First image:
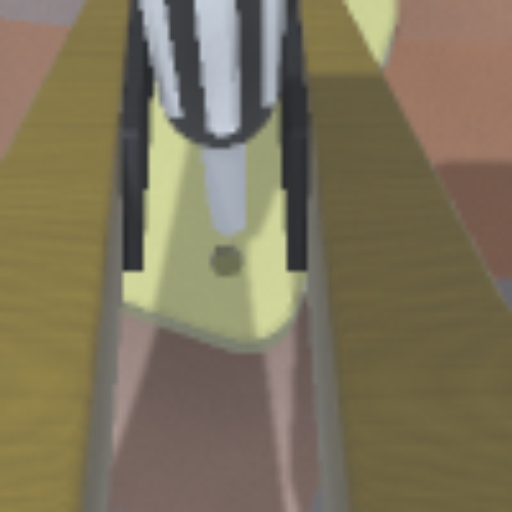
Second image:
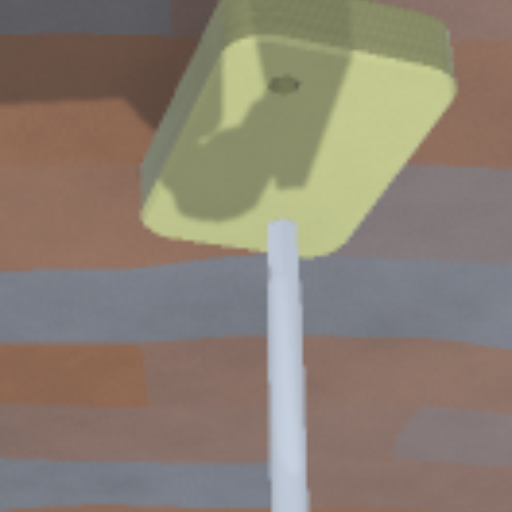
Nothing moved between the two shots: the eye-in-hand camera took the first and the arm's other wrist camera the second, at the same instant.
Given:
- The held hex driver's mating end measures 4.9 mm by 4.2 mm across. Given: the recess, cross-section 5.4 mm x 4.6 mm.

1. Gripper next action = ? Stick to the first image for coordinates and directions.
Turn the held hex driver 20 deg clockwise, as seen from its rear end. Move the held hex driver 1.1 mm to the left. Then guide it straight in.
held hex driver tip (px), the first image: [228, 219]
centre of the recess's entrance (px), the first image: [226, 260]
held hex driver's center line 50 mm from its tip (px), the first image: [220, 111]
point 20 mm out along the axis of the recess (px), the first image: [221, 227]
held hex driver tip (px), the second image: [282, 226]
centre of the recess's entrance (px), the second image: [284, 85]
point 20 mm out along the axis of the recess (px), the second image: [288, 191]
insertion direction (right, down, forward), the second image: [-0.04, -0.91, 0.41]
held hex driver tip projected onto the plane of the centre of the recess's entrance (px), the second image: [276, 83]
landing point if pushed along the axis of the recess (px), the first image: [234, 263]
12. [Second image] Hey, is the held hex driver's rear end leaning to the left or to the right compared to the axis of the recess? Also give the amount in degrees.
left, 1 deg
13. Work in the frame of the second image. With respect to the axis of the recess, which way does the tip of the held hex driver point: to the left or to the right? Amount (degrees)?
right, 1 deg
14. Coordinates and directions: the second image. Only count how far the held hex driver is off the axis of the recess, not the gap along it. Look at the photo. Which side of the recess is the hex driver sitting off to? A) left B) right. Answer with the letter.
A
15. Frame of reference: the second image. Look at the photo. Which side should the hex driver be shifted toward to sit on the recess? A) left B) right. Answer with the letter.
B
